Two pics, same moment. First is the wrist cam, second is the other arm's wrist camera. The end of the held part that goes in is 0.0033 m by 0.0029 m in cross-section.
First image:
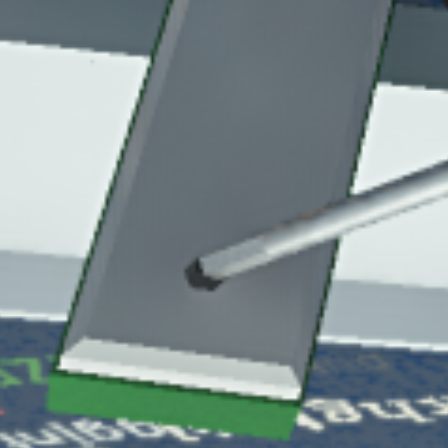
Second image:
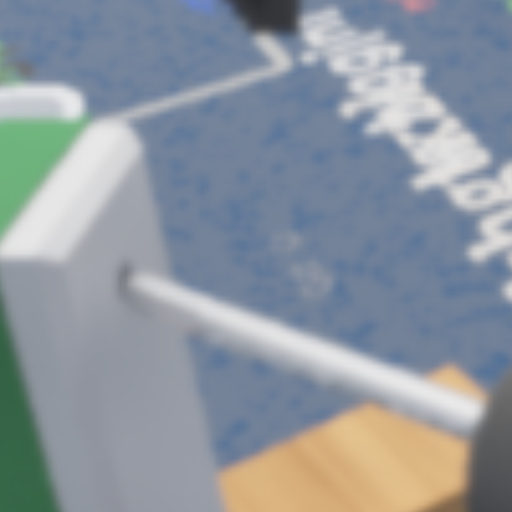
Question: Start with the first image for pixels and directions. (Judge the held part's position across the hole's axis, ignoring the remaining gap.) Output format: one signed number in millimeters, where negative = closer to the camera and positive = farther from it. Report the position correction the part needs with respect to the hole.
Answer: -1
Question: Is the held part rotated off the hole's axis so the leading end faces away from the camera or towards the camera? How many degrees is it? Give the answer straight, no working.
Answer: 2 degrees away
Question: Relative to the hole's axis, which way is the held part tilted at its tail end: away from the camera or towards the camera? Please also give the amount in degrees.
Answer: 2 degrees towards
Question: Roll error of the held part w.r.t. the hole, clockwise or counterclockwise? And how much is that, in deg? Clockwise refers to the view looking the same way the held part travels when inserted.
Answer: Hard to tell from this view: probably between 5 degrees clockwise and 24 degrees counterclockwise. A closer look or another angle would help.
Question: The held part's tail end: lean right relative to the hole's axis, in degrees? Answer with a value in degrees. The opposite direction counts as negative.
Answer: 30
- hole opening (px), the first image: x=206, y=273
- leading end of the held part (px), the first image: x=213, y=264
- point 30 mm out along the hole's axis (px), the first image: x=239, y=145
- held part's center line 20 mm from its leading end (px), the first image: x=342, y=217
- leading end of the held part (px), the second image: x=135, y=291
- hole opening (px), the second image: x=125, y=282
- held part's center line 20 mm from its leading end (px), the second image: x=290, y=351
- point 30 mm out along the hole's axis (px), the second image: x=455, y=275
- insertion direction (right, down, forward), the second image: [-0.98, 0.04, 0.17]
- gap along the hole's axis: 1 mm
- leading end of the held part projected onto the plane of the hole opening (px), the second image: x=125, y=291
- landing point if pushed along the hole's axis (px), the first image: x=212, y=267
